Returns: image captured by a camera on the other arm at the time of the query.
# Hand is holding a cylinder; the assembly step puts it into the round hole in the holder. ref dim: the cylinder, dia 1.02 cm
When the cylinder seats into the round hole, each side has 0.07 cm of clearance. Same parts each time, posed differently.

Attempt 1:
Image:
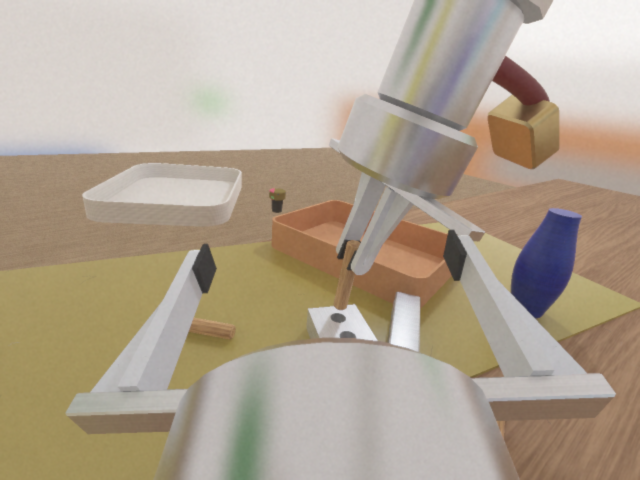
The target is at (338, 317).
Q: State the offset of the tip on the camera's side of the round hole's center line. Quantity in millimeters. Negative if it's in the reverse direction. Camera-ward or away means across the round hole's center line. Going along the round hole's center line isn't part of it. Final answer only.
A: -6.0
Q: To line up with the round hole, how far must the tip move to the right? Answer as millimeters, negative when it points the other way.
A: -0.1
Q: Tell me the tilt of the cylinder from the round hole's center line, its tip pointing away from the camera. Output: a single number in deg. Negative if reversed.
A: 1
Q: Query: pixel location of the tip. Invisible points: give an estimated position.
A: (339, 307)
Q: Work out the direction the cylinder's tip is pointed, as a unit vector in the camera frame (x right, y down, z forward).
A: [-0.17, 0.89, 0.42]

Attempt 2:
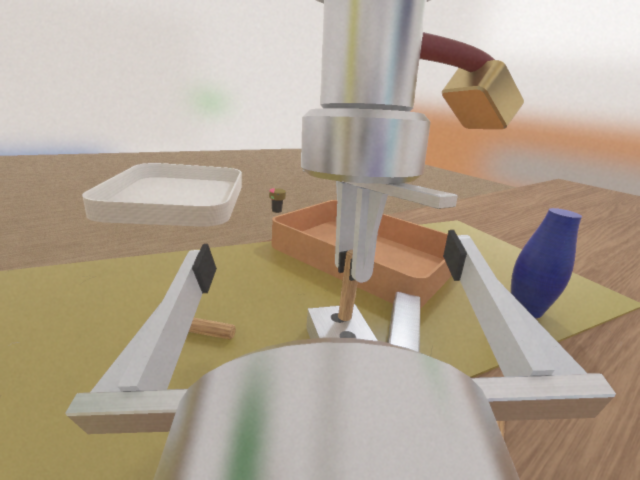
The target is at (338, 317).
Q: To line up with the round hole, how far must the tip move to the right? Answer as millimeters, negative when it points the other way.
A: -4.6
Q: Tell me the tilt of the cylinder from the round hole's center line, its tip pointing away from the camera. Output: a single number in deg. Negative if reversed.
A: 0
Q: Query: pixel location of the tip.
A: (344, 317)
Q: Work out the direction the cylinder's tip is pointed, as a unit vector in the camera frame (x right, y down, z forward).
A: [-0.09, 0.91, 0.40]

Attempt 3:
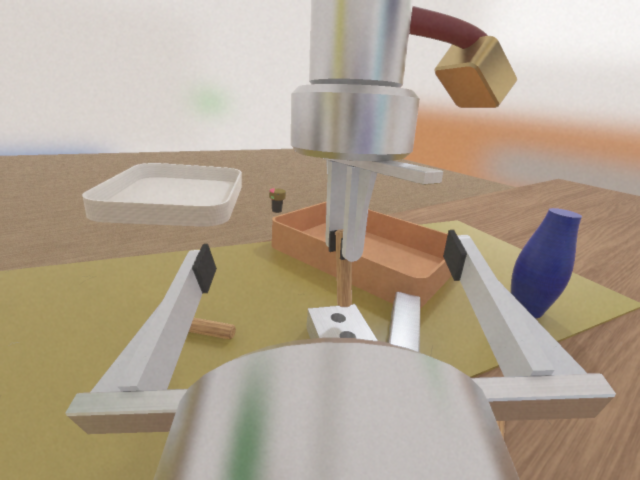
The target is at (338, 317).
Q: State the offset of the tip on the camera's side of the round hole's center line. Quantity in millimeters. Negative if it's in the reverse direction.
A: 3.6
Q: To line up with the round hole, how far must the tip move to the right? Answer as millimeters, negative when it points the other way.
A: -3.2
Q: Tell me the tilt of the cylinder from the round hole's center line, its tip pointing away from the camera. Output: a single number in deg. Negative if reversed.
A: -14
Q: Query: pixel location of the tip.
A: (344, 305)
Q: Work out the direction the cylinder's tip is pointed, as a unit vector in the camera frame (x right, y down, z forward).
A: [0.03, 0.99, 0.16]

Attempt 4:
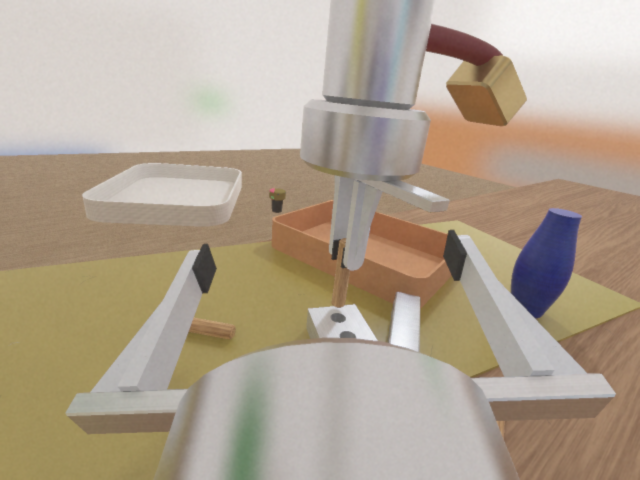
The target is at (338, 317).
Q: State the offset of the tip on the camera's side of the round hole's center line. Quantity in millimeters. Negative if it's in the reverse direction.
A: -10.0
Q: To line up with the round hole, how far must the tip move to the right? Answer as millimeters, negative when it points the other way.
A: 1.4
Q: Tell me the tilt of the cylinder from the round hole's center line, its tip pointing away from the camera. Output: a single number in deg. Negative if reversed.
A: 0
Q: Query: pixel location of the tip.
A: (338, 304)
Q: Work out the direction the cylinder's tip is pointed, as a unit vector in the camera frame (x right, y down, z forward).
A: [-0.10, 0.91, 0.40]

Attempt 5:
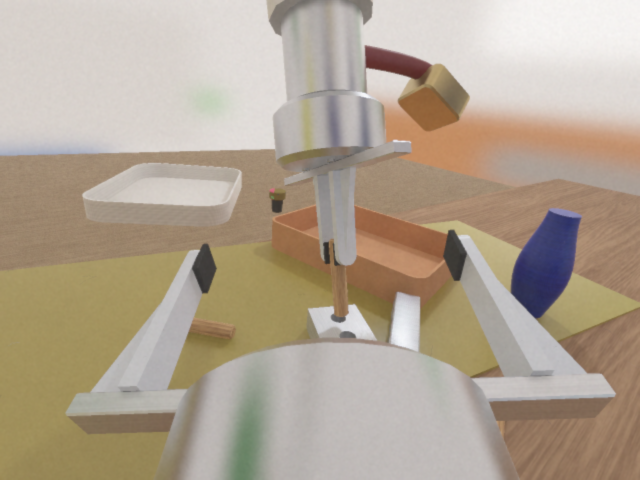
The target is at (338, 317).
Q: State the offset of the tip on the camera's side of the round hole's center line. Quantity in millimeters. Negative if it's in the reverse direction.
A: 8.2
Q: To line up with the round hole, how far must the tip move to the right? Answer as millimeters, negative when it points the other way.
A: -2.1
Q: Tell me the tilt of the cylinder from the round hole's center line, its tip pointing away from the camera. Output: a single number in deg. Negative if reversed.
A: -19
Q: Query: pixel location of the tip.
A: (341, 315)
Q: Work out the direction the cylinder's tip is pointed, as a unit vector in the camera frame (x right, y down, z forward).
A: [0.07, 1.00, 0.06]

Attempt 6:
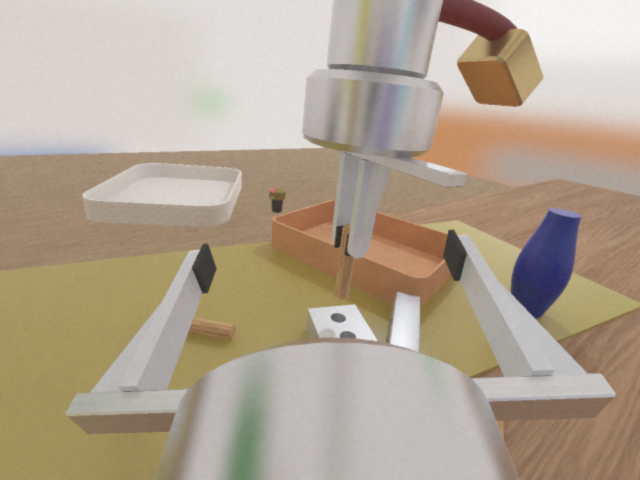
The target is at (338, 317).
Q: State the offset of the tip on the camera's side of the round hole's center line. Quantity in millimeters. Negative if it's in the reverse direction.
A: 0.3
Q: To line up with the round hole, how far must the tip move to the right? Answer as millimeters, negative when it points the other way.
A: -0.2
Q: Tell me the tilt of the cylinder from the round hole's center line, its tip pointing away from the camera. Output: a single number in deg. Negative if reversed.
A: 0
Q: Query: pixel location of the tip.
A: (341, 296)
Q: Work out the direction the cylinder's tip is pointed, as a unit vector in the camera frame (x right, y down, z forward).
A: [-0.09, 0.91, 0.40]

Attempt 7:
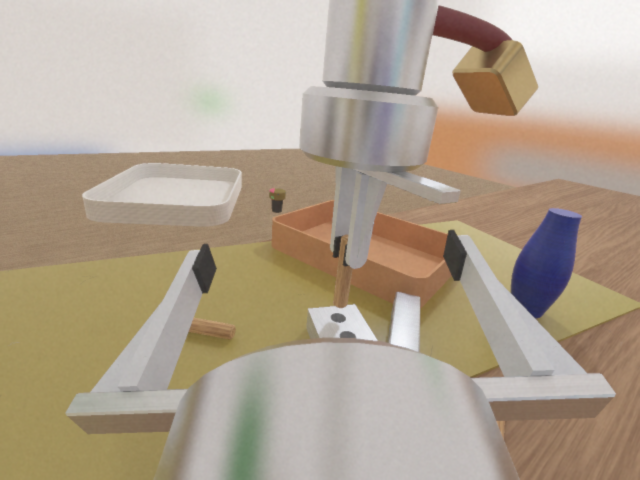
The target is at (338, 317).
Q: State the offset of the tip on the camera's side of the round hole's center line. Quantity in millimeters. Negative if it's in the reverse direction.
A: 0.0
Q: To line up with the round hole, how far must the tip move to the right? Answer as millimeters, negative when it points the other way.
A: 0.0
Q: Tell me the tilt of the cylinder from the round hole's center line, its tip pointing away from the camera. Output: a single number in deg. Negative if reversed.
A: 0
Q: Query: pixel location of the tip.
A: (339, 305)
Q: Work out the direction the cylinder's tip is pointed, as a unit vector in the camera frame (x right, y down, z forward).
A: [-0.09, 0.91, 0.40]

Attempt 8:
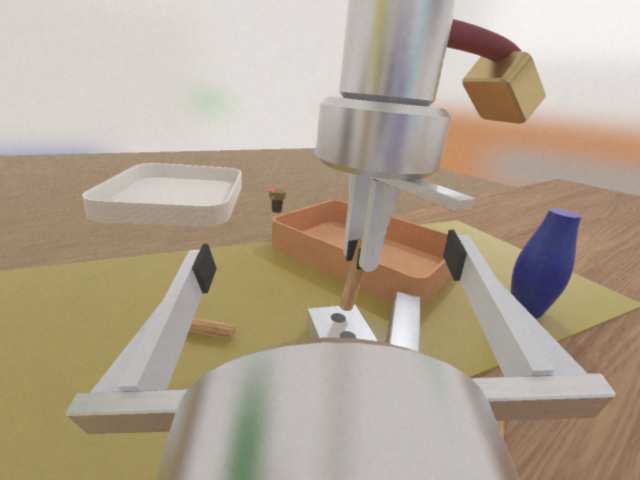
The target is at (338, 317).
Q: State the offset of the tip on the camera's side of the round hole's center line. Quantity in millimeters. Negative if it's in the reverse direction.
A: -2.5
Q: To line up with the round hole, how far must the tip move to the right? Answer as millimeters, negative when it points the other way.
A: -4.0
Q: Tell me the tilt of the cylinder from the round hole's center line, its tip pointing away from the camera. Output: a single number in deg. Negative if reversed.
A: -6
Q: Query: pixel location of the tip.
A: (345, 308)
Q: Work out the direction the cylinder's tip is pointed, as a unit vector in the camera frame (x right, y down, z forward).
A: [-0.24, 0.92, 0.31]
